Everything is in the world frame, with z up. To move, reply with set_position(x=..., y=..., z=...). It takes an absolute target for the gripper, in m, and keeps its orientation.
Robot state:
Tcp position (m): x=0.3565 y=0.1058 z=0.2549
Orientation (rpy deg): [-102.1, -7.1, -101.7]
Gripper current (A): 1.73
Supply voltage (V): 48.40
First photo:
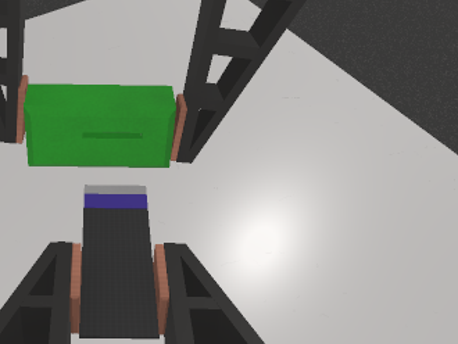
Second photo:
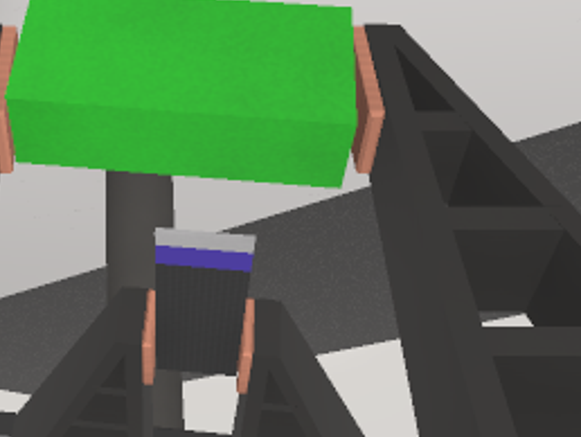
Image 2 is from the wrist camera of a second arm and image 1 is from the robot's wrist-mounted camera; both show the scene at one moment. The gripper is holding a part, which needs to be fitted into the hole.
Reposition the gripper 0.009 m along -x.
set_position(x=0.3475, y=0.1058, z=0.2549)
